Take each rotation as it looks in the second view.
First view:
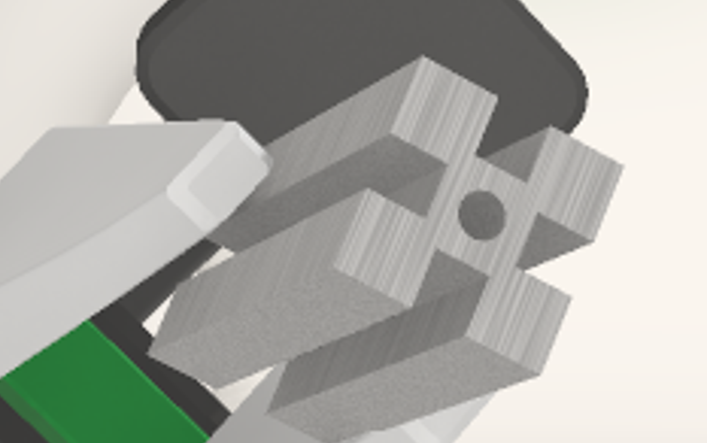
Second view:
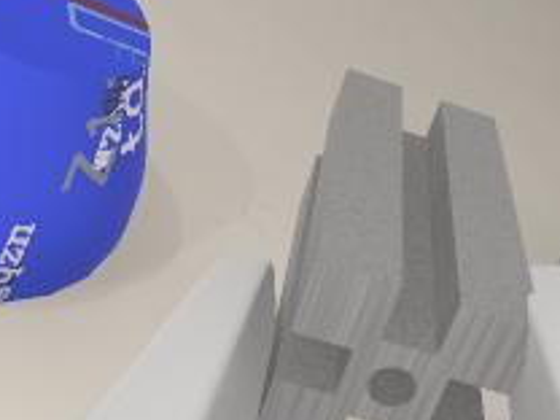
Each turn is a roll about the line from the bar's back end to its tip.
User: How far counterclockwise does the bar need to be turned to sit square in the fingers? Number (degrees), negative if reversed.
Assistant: +18
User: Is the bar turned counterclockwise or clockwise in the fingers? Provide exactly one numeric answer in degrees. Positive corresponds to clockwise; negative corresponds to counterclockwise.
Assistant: +18
